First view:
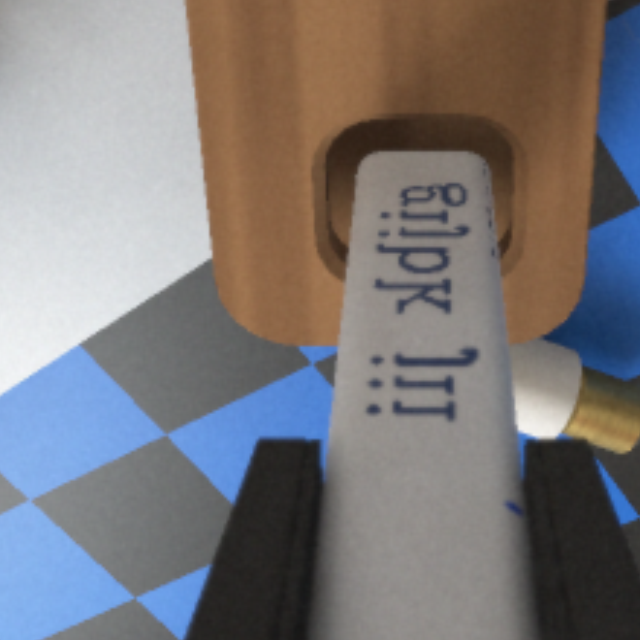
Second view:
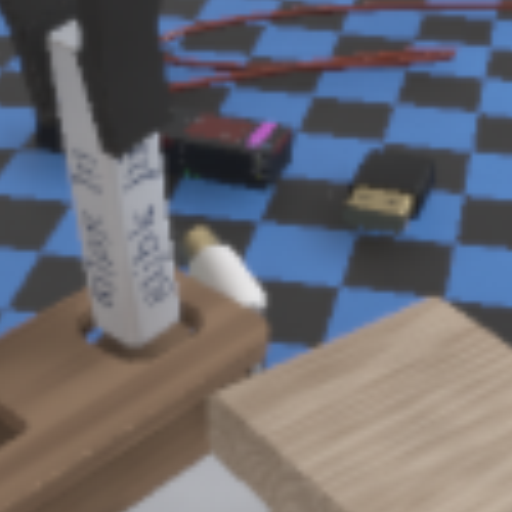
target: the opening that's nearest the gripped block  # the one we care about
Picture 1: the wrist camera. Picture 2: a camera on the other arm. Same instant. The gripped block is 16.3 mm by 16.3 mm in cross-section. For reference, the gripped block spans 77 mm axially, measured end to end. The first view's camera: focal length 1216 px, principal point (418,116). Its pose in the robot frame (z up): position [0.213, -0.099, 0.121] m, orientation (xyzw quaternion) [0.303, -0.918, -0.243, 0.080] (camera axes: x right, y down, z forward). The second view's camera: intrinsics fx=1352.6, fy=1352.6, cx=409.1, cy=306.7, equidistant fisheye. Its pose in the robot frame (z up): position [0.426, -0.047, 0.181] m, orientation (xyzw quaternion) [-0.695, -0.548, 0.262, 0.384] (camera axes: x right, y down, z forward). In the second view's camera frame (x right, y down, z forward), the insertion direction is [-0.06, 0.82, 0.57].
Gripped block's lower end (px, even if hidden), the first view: (423,208)
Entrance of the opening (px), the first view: (420,207)
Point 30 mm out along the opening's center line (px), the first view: (420,367)
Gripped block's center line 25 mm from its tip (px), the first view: (423,322)
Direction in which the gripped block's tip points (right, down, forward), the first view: [0.00, -0.41, 0.91]
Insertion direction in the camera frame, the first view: [0.00, -0.49, 0.87]
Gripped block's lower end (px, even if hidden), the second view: (137,320)
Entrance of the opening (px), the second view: (140,322)
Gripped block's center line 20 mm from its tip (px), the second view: (127,252)
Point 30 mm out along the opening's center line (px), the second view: (132,214)
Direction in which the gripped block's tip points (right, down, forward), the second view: [0.00, 0.78, 0.63]
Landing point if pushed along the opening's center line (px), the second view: (137,322)
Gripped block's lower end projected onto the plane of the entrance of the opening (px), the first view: (423,204)
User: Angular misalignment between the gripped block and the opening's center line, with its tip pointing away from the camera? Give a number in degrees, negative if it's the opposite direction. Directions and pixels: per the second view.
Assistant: 3
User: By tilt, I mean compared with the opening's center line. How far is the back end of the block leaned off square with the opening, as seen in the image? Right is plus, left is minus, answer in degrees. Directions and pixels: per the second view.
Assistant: -4°
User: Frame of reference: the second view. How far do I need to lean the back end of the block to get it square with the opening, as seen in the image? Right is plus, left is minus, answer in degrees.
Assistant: 4°
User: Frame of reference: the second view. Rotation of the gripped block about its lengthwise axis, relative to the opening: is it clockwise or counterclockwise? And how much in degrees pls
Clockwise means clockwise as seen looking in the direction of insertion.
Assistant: 0 degrees
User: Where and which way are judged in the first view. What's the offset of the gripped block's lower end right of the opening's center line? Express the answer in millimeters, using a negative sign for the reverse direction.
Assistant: 0
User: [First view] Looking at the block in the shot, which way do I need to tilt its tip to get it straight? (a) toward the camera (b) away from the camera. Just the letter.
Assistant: a
